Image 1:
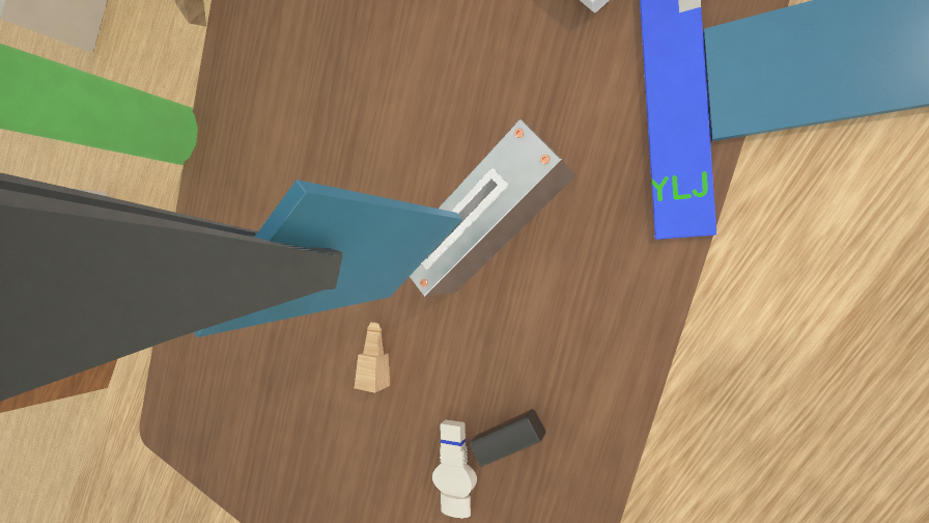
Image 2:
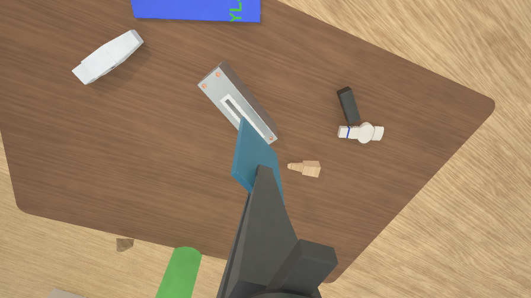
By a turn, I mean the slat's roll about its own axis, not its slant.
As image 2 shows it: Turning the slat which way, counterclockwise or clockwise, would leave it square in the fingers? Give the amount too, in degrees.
Counterclockwise, 31.6 degrees

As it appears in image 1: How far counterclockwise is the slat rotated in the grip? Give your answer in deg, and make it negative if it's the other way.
-31.6

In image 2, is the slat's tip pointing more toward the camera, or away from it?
Away

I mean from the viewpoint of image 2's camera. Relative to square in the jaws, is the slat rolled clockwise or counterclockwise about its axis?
Clockwise
